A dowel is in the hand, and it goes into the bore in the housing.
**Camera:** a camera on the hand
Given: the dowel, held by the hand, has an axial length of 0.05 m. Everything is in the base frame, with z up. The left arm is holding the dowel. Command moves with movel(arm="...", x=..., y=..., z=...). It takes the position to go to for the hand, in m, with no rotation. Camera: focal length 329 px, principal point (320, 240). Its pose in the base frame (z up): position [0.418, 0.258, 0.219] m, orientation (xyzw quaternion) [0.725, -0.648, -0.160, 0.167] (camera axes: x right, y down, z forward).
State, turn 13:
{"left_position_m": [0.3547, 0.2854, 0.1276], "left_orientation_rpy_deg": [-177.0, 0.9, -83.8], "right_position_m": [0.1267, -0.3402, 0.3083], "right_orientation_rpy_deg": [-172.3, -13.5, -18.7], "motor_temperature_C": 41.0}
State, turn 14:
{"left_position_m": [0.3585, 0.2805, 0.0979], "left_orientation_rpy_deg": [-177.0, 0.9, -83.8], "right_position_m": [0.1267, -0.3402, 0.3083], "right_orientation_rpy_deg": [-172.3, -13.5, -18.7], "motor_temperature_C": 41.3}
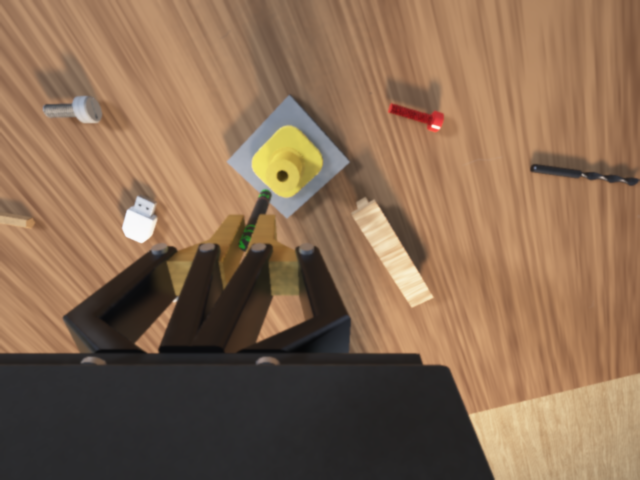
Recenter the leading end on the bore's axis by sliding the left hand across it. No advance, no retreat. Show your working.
Now at [0.3585, 0.2805, 0.0979]
Move by [0.0032, -0.0053, 0.0000]
x: 0.3585 + 0.0032 = 0.3617
y: 0.2805 - 0.0053 = 0.2752
z: 0.0979 + 0.0000 = 0.0979
Answer: movel(arm="left", x=0.3617, y=0.2752, z=0.0979)
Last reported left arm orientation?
[-177.0, 0.9, -83.8]
